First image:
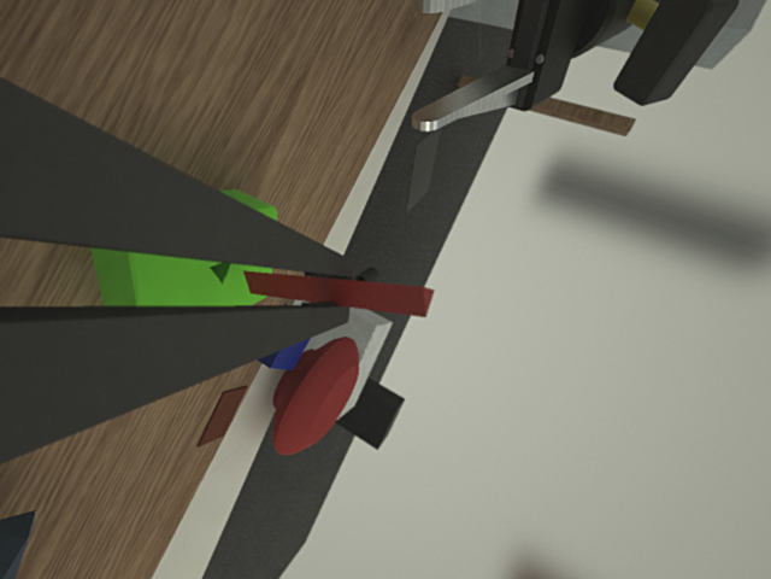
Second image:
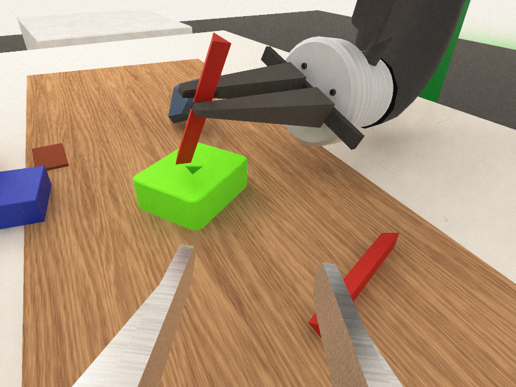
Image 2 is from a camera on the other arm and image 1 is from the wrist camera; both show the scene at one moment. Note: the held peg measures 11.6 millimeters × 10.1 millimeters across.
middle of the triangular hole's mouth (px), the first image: [222, 270]
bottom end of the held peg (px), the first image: [252, 279]
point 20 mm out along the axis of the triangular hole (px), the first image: [256, 288]
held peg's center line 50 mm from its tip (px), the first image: [339, 288]
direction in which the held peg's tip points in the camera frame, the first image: [-0.88, -0.09, 0.46]
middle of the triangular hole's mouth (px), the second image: [193, 168]
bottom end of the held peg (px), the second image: [181, 160]
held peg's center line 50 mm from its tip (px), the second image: [200, 98]
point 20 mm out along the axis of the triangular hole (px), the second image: [191, 143]
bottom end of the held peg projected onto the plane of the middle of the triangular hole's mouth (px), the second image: [182, 172]
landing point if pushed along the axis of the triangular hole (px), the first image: [237, 271]
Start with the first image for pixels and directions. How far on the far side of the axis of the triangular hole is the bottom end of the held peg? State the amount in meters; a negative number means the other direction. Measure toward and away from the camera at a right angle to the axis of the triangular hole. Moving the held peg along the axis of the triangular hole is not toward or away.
0.0083
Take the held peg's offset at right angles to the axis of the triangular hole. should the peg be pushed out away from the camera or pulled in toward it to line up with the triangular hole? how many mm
pulled in toward the camera, 8.3 mm
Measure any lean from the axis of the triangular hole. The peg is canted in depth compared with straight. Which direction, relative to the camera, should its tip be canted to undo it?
Toward the camera
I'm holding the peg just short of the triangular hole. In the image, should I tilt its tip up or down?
Up
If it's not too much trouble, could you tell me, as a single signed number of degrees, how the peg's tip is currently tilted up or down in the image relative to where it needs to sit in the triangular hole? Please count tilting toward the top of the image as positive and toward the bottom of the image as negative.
-15°
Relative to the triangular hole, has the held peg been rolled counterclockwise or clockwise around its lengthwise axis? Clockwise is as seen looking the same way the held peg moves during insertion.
clockwise
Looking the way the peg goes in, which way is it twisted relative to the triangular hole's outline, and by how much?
Clockwise, 26°
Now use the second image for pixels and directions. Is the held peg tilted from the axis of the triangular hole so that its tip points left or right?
left
